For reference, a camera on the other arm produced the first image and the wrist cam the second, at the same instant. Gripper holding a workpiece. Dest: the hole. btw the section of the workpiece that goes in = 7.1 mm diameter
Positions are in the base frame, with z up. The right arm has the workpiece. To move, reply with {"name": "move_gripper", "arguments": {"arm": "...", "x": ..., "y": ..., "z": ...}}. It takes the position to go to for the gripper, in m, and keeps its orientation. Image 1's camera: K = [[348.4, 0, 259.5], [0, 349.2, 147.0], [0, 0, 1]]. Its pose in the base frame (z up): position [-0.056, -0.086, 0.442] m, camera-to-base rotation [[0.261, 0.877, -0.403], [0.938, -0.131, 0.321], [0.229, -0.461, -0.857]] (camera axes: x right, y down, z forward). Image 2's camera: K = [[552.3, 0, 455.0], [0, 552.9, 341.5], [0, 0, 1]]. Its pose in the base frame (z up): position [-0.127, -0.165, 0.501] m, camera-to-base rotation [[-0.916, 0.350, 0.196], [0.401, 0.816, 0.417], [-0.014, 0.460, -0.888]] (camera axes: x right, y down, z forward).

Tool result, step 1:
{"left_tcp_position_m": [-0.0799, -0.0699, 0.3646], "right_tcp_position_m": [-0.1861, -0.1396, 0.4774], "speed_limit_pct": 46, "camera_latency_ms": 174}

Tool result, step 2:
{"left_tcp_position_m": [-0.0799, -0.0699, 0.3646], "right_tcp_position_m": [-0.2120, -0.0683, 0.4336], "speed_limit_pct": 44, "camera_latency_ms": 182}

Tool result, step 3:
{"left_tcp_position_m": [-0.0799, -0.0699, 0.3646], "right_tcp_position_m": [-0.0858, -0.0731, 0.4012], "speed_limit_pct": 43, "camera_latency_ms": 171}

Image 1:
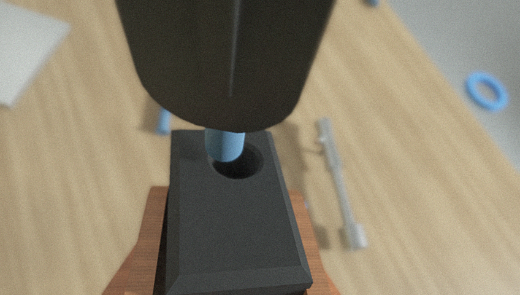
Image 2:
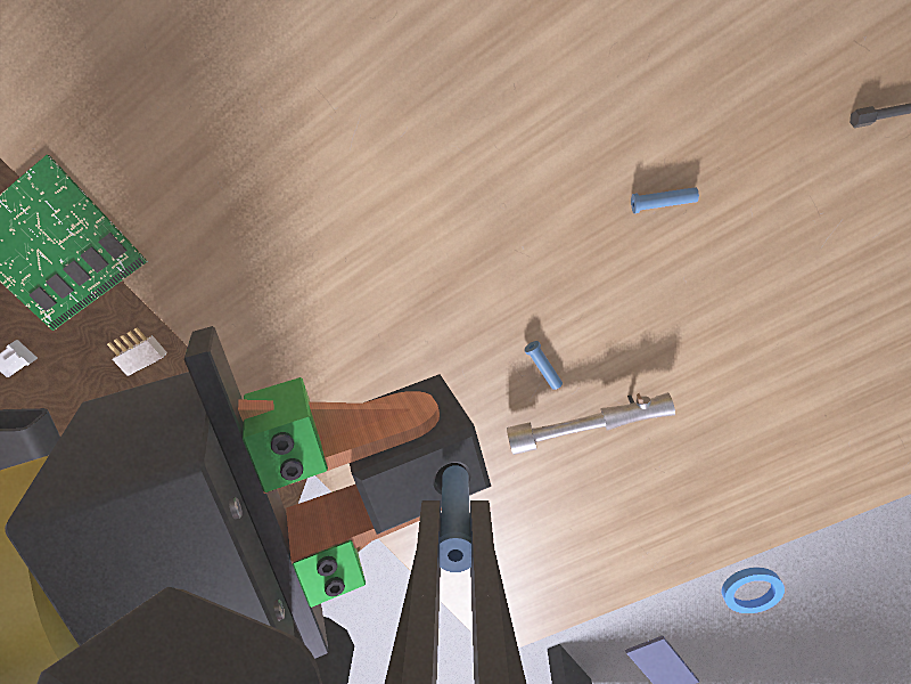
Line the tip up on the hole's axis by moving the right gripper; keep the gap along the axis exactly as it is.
{"name": "move_gripper", "arguments": {"arm": "right", "x": -0.0847, "y": -0.0707, "z": 0.4015}}

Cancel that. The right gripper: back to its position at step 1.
{"name": "move_gripper", "arguments": {"arm": "right", "x": -0.1861, "y": -0.1396, "z": 0.4774}}

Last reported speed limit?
43%
